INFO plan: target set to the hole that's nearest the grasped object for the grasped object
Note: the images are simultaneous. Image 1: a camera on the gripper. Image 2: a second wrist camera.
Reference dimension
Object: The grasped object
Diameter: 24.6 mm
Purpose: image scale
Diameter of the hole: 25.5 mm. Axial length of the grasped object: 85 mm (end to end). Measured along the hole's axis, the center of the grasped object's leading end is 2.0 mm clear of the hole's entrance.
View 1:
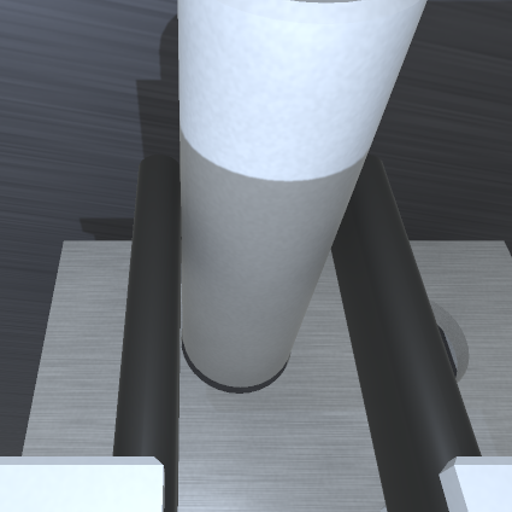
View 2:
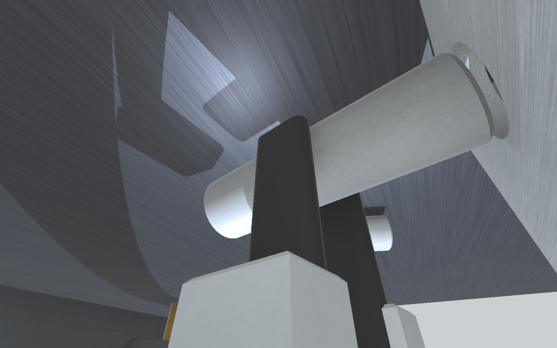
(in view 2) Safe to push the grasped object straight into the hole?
Yes. It's lined up and straight, so slide it straight in.
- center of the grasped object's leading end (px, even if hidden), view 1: (236, 335)
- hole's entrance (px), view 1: (236, 338)
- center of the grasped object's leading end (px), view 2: (467, 96)
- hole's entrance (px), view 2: (477, 91)
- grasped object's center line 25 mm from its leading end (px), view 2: (368, 142)
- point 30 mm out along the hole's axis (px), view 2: (358, 146)
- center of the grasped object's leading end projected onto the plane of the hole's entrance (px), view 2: (477, 91)
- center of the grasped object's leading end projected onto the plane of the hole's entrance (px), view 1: (236, 339)
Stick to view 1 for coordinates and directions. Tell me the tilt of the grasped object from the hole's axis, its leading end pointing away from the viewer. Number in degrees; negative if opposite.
0
